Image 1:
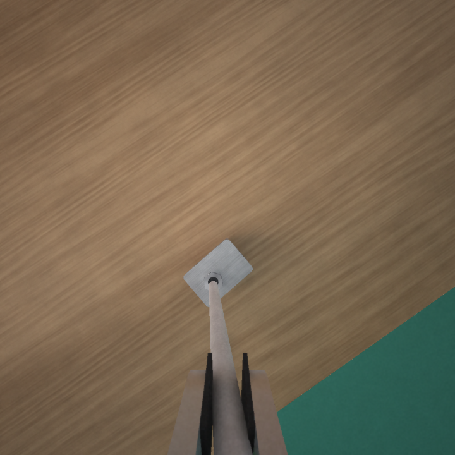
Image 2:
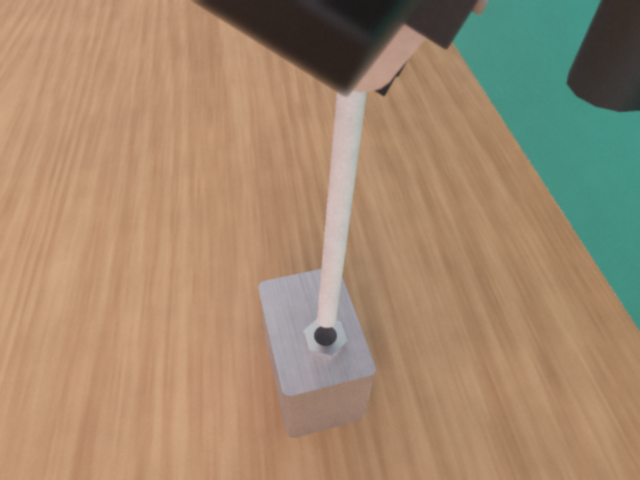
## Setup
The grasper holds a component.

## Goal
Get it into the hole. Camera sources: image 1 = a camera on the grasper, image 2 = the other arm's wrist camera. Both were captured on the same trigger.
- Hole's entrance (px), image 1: (213, 282)
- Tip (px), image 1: (213, 285)
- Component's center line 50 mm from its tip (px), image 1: (216, 310)
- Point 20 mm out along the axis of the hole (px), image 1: (211, 289)
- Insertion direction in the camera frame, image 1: [0.00, 0.04, 1.00]
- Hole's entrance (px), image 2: (325, 335)
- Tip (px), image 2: (326, 319)
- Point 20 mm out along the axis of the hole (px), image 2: (326, 308)
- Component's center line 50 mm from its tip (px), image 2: (337, 222)
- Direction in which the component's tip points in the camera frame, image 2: [-0.06, 0.72, 0.70]
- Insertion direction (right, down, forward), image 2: [-0.01, 0.65, 0.76]
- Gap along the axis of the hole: 10.7 mm
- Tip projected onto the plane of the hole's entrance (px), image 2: (325, 333)
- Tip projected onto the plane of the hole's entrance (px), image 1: (214, 282)
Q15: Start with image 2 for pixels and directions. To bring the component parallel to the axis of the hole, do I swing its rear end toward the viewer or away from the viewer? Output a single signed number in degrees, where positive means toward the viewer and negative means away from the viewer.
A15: +6
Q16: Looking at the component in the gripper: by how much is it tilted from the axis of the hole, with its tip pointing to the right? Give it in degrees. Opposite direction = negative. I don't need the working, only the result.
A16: -2
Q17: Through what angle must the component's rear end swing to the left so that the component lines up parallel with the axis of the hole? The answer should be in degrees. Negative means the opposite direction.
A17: +2
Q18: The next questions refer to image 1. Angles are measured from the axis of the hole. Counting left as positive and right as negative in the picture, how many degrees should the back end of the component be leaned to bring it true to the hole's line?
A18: 6°
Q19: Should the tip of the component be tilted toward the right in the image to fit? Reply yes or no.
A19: yes
